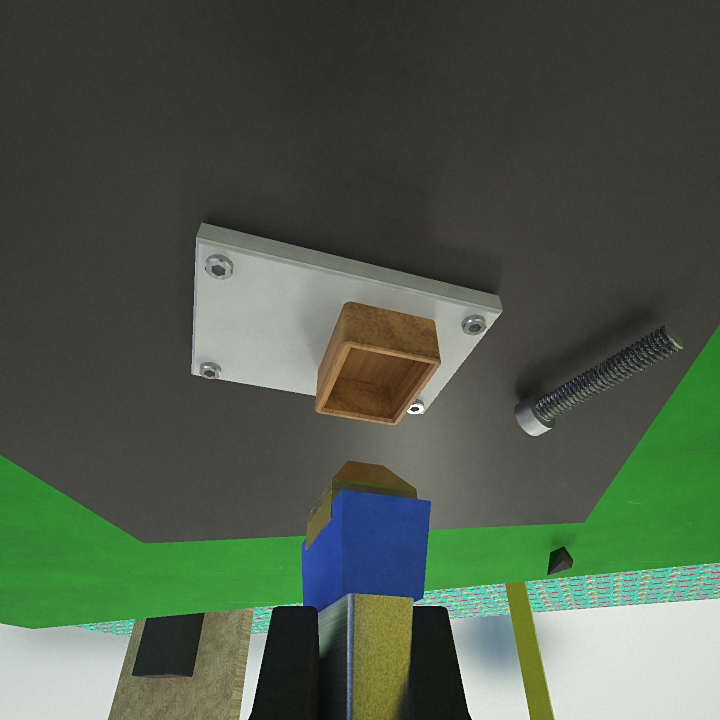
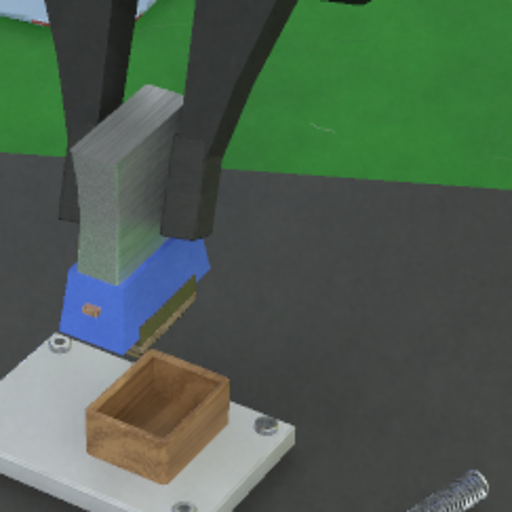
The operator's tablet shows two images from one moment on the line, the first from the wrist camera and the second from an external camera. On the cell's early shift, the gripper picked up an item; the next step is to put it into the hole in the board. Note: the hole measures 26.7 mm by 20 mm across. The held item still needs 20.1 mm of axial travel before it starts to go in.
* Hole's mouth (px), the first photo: (373, 389)
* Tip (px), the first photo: (358, 472)
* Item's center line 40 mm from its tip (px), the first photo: (355, 677)
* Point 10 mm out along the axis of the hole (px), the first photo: (374, 423)
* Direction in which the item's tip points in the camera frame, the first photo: [0.02, -0.80, 0.60]
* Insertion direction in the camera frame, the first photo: [0.00, -0.78, 0.63]
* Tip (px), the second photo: (137, 339)
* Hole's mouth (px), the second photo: (158, 394)
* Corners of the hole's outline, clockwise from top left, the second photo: (95, 408), (153, 354), (220, 379), (163, 436)
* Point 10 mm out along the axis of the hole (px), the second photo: (158, 361)
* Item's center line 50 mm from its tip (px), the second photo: (132, 168)
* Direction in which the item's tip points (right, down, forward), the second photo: [0.01, 0.80, 0.60]
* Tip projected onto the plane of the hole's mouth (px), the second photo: (137, 405)
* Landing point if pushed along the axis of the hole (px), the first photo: (358, 402)
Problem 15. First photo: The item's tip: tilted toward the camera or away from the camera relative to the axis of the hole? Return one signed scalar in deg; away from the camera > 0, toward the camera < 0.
-2
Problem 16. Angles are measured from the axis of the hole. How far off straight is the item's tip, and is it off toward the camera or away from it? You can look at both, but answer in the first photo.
2°, toward the camera
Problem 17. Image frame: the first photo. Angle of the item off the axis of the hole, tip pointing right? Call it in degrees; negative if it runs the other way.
1
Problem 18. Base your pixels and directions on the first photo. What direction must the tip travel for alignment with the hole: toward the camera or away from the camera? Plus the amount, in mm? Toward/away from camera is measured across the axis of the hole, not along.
Toward, 5.8 mm
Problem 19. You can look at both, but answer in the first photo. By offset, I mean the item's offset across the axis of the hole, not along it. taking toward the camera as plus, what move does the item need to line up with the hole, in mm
+5.8 mm
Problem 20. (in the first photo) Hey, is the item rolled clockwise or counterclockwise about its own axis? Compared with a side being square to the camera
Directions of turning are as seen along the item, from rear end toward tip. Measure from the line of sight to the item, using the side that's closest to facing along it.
Clockwise
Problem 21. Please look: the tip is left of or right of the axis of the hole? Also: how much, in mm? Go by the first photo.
Left, 3.9 mm
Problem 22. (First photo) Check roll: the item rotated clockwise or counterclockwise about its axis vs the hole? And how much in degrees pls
0°
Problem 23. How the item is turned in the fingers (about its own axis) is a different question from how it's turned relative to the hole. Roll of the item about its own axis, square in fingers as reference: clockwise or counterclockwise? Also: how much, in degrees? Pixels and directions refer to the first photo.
Clockwise, 17°
